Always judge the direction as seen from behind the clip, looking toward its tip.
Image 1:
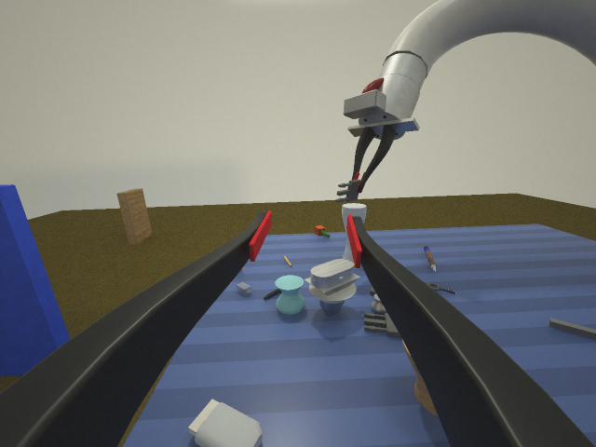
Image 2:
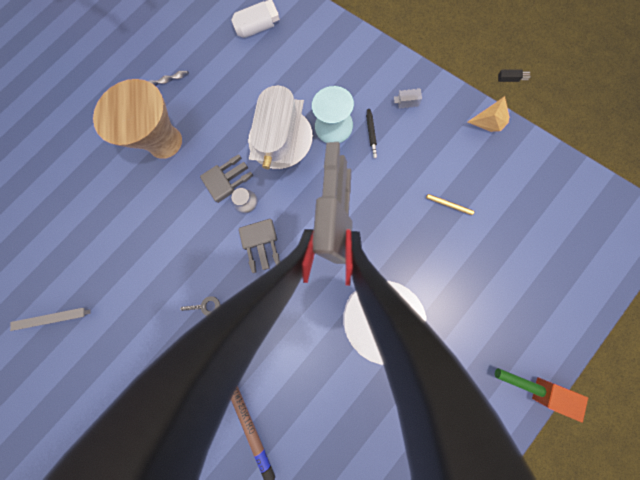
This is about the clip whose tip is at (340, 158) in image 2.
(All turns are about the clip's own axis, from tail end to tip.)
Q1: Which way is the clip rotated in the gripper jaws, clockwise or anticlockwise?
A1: Anticlockwise
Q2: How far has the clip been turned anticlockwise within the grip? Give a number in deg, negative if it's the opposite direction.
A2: 14
